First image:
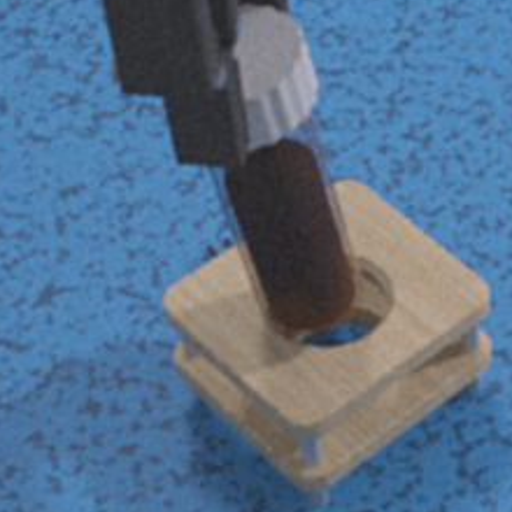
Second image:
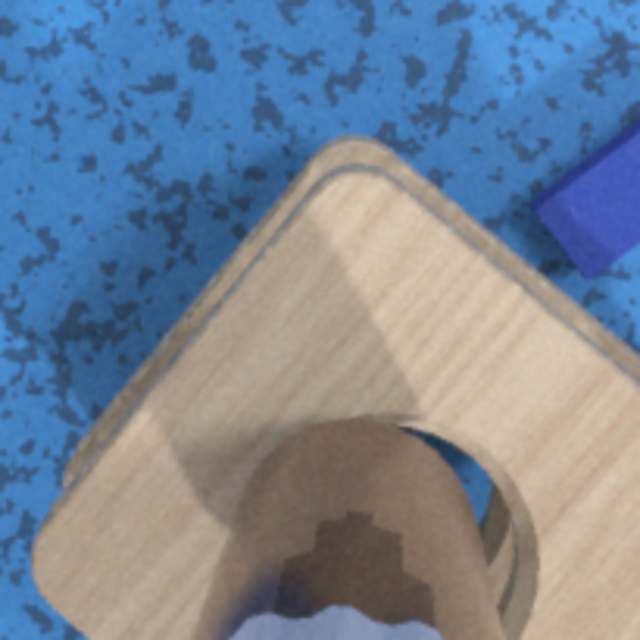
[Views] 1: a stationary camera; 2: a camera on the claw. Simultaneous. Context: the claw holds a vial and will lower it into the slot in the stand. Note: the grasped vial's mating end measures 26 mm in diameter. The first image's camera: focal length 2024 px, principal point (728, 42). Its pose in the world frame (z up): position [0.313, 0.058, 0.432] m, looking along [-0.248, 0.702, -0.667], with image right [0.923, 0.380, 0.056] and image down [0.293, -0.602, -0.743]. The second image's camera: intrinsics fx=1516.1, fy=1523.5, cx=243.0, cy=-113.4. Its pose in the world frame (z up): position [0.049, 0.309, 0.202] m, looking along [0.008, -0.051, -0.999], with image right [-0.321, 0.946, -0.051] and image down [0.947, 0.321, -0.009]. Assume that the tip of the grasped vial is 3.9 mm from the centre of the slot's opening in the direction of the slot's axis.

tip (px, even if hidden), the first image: (313, 299)
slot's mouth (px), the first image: (330, 299)
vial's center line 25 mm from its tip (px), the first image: (291, 233)
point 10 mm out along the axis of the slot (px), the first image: (327, 273)
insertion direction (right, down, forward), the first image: [-0.06, 0.74, 0.67]
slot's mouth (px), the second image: (390, 561)
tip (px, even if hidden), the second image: (355, 545)
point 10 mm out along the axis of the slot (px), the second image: (395, 605)
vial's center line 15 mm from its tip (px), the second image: (353, 591)
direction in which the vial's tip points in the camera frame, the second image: [0.09, 0.14, 0.99]
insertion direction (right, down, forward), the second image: [0.05, 0.01, 1.00]
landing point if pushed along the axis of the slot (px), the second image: (354, 530)
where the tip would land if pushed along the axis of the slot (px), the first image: (314, 310)

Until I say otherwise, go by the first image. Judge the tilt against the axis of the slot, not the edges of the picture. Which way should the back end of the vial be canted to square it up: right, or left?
It should be canted right.

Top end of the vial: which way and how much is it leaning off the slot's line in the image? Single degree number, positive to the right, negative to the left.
-8°

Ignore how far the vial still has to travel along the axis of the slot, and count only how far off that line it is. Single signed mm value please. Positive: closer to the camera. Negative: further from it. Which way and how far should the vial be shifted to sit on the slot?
-2.7

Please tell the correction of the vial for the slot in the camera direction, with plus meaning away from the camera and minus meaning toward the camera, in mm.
+2.7 mm
